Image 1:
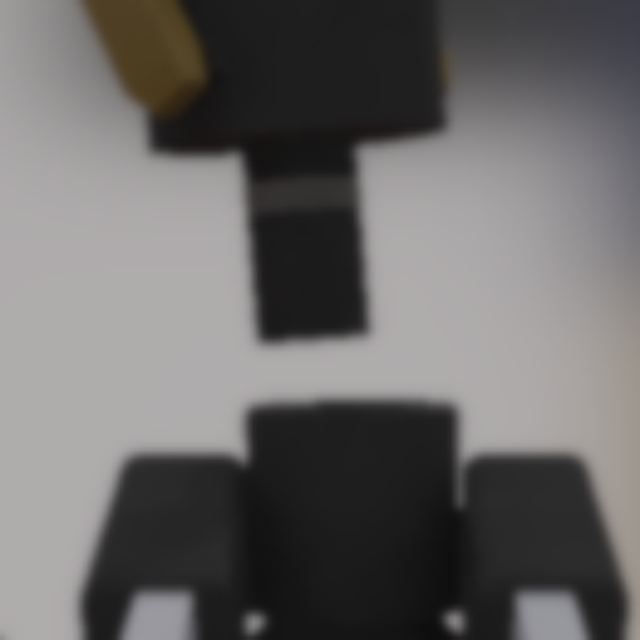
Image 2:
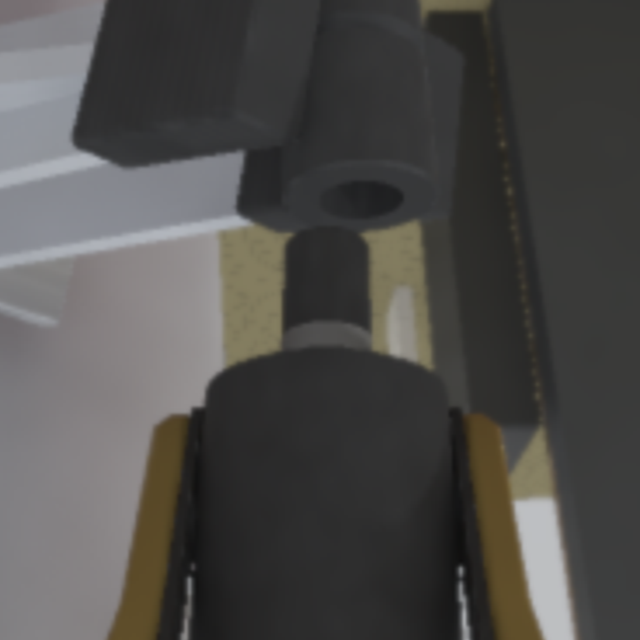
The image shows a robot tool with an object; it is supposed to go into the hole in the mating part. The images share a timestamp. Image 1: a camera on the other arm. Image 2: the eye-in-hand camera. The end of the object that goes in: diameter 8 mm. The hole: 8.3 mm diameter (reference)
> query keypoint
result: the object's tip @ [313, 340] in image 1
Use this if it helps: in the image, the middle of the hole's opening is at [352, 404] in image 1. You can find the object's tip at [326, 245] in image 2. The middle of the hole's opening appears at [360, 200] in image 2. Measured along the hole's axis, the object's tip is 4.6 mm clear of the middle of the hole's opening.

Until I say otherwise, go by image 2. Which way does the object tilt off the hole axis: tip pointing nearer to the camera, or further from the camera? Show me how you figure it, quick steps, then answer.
Tip at [326, 245]
30 mm back along its center line: [325, 618]
If it were straight, that would be at [340, 622]
The difference has a component of 3.8 px nearer to the camera
At about 2.42 px/mm, that's 3.8 / 2.42 = 1.6 mm
Its tail end leans asin(1.6 / 30) = 3° that way, so its tip points further from the camera
Final answer: further

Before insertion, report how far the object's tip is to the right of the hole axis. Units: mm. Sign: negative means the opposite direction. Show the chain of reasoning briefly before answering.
Tip at [326, 245], hole at [360, 200]
Gap along the axis ≈ 4.6 mm
Pushed straight in, it lands at [325, 199]
Its miss has a component of 35.6 px to the left
Scale that way ≈ 10.44 px/mm
Offset = 35.6 / 10.44 = 3.4 mm
Final answer: -3.4

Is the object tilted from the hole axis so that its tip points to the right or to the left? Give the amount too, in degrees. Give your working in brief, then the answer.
Tip at [326, 245]
30 mm back along its center line: [325, 618]
If it were straight, that would be at [340, 622]
The difference has a component of 14.5 px to the left
At about 13.14 px/mm, that's 14.5 / 13.14 = 1.1 mm
Its tail end leans asin(1.1 / 30) = 2° that way, so its tip points to the right
Final answer: 2° right
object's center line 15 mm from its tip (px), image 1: [297, 121]
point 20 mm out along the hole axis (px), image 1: [348, 117]
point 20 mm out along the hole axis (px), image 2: [373, 421]
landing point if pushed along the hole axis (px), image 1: [314, 406]
